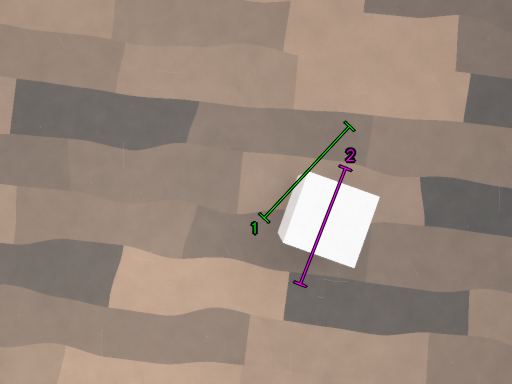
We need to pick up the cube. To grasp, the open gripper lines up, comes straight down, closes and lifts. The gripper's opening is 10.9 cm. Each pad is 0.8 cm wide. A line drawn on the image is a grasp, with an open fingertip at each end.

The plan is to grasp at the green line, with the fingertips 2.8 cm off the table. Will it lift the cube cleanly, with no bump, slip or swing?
No.
